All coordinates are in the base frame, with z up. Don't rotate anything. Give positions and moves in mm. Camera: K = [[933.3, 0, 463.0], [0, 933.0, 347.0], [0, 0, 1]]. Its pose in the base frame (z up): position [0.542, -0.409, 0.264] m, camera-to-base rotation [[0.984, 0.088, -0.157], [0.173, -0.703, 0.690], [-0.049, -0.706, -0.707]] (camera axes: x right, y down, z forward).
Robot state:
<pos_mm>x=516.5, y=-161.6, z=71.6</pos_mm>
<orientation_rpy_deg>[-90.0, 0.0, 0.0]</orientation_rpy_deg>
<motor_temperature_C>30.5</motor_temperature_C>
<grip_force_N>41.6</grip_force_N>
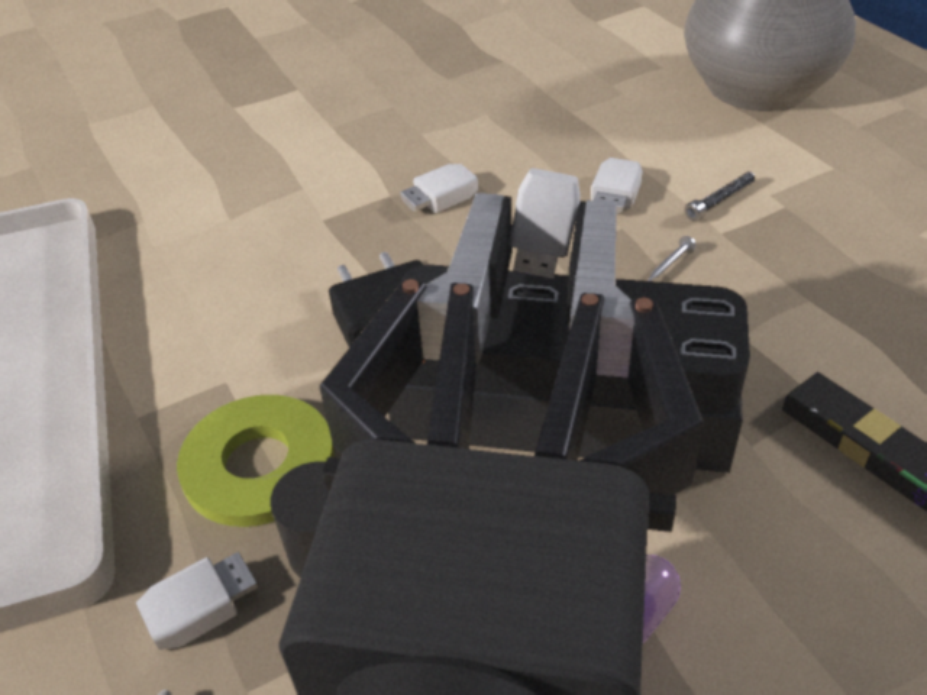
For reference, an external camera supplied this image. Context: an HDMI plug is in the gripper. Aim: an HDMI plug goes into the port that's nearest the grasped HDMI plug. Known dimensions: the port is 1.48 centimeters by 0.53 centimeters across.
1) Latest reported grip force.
41.6 N

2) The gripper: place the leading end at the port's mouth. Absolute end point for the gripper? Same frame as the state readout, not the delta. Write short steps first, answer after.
Now at x=516.5, y=-161.6, z=71.6
Move by x=0.0, y=0.2, z=-9.3
x: 516.5 + 0.0 = 516.5
y: -161.6 + 0.2 = -161.4
z: 71.6 - 9.3 = 62.3
=> x=516.5, y=-161.4, z=62.3

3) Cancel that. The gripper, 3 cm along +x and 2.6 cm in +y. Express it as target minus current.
x=30.0, y=26.0, z=0.0
